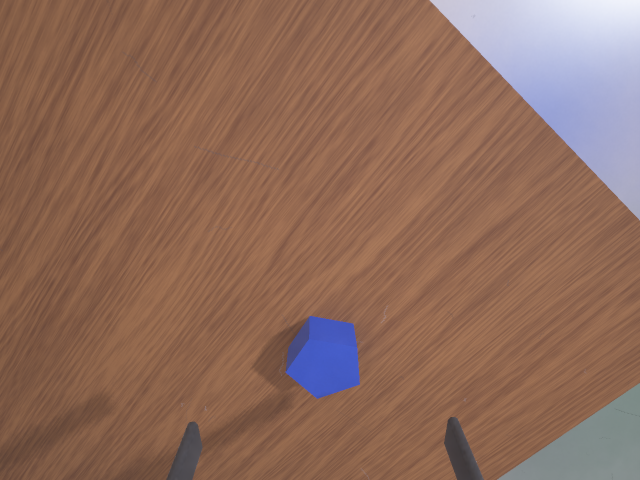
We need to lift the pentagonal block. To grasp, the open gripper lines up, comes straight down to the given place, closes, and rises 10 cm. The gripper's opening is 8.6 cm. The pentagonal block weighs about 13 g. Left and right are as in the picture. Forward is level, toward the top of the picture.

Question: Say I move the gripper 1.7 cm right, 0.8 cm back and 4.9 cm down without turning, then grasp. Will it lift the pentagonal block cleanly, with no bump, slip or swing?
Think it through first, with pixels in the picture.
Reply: Open fingertips: (268, 356) and (444, 353)
Their height above the table: 0.5 cm
Way in: clear.
The fingers overlap it by 1.2 cm from their tips.
Width at the pads: 3.3 cm
Once gripped, the pads press on it head-on.
Weight: about 13 g
Center of mass: (325, 356), 0.3 cm horizontally from the middle of where it's gripped
The pads can hold that.
Answer: Yes.
